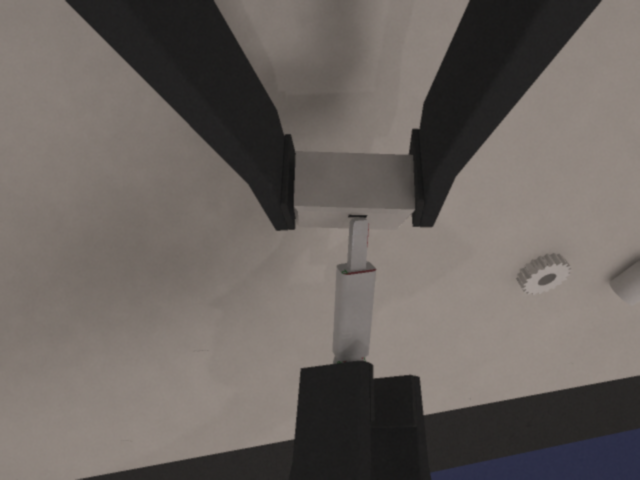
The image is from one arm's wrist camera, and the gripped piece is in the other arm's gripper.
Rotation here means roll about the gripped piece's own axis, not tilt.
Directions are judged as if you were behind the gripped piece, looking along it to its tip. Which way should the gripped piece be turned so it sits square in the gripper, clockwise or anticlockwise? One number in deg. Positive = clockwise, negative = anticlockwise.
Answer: +18
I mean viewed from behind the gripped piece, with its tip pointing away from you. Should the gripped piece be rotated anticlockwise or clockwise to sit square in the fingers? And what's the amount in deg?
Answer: 18° clockwise
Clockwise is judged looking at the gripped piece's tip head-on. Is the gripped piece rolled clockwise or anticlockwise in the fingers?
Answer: clockwise
